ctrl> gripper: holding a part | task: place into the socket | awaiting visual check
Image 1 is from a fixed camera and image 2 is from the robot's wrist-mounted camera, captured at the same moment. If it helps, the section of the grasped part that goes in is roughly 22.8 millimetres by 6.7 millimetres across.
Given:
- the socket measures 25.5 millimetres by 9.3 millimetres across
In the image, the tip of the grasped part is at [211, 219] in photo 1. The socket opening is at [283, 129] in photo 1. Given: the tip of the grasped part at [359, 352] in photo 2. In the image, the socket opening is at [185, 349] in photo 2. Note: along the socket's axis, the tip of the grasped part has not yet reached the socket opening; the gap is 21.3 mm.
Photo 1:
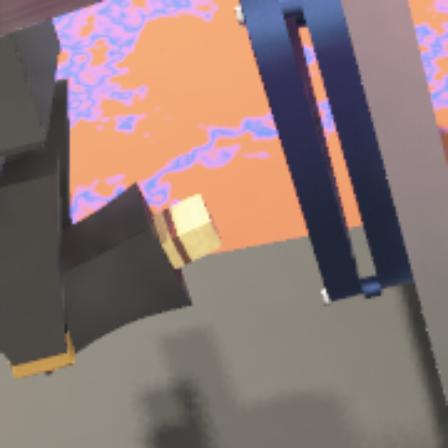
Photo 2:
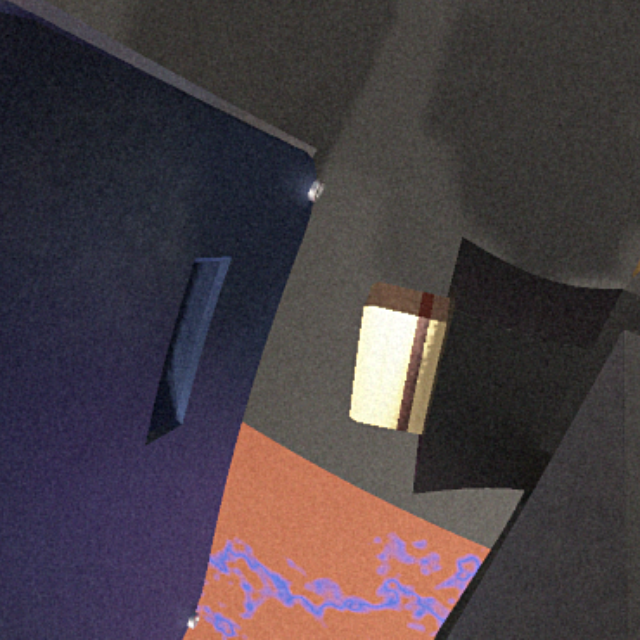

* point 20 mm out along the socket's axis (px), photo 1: [196, 150]
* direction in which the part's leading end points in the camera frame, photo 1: [0.88, -0.45, 0.13]
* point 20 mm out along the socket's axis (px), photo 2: [308, 413]
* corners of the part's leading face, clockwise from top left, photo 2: [372, 283], [356, 390], [349, 416], [364, 306]
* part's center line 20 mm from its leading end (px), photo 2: [484, 379]
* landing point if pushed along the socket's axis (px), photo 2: [243, 296]
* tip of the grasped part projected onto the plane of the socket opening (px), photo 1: [302, 196]
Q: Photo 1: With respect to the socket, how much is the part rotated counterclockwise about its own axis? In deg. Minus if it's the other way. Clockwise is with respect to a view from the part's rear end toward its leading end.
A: 25.7
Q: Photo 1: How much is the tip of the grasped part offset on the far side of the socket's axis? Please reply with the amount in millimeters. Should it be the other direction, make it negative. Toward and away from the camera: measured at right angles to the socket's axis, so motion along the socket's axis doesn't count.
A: 5.6
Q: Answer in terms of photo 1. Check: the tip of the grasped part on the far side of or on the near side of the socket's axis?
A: far side
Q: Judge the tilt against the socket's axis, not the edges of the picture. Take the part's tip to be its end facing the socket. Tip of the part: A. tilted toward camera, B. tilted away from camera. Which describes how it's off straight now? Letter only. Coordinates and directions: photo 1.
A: B
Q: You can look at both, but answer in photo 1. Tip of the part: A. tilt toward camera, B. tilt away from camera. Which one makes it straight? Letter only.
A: A
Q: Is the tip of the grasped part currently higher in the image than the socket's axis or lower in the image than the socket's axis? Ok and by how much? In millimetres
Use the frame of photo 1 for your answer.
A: 16.0 mm lower
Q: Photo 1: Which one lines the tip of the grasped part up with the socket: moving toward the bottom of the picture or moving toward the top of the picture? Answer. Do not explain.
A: up
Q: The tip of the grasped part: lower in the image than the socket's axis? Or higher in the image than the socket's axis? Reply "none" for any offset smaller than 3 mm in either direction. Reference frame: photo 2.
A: higher
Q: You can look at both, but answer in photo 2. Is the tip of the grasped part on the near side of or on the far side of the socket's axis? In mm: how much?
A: 12.7 mm to the far side
